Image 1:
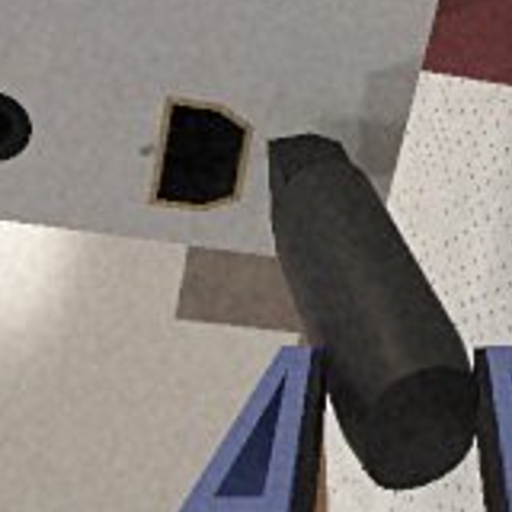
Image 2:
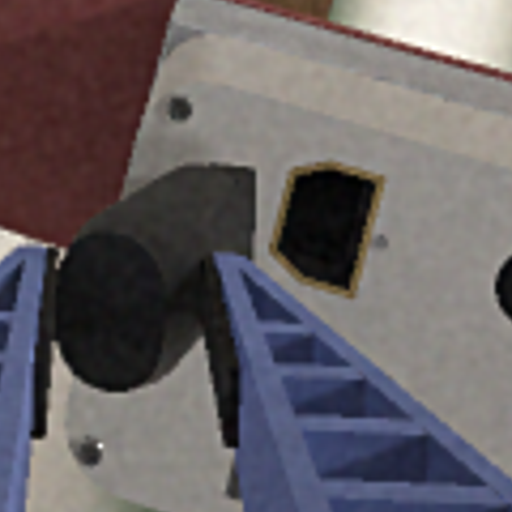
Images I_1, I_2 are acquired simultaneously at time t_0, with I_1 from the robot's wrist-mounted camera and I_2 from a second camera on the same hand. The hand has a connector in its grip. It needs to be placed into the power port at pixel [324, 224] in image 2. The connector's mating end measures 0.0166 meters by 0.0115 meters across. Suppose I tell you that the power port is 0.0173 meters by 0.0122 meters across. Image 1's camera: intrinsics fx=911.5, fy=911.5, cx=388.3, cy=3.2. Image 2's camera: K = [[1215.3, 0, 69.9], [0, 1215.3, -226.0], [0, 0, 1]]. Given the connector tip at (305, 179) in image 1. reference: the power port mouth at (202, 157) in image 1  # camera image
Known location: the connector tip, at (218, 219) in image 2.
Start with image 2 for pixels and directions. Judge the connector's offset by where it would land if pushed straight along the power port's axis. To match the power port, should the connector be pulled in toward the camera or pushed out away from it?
Pushed out

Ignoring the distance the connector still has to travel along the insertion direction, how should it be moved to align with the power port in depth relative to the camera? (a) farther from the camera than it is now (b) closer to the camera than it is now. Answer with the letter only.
a

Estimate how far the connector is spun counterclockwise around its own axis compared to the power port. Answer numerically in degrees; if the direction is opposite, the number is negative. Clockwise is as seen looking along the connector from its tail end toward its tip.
13

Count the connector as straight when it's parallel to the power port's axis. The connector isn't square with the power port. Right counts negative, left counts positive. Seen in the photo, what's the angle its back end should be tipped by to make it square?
-13°

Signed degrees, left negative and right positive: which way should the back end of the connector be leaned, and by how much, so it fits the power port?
+13°

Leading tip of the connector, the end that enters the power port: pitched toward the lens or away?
Away

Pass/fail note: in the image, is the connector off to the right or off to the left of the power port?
Off to the left

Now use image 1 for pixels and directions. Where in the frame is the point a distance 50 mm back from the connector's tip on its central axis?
(420, 424)

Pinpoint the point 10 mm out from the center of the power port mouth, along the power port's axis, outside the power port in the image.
(196, 189)

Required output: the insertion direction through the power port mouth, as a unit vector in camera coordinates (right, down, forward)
[-0.11, -0.32, 0.94]

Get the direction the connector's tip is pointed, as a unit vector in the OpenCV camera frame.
[-0.33, -0.37, 0.87]

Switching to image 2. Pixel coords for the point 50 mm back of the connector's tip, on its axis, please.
(110, 309)

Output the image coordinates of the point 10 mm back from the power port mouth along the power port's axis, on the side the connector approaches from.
(329, 245)

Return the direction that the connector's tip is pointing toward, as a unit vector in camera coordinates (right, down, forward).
[0.36, 0.13, 0.92]

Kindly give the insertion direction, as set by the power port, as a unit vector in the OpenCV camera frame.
[0.14, 0.06, 0.99]

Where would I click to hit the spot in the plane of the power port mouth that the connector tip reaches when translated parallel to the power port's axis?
(219, 207)

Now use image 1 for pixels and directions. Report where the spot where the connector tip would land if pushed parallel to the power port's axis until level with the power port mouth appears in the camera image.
(304, 159)

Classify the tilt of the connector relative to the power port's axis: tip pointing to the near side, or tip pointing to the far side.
Near side

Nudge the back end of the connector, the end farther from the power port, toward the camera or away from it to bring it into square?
Toward the camera
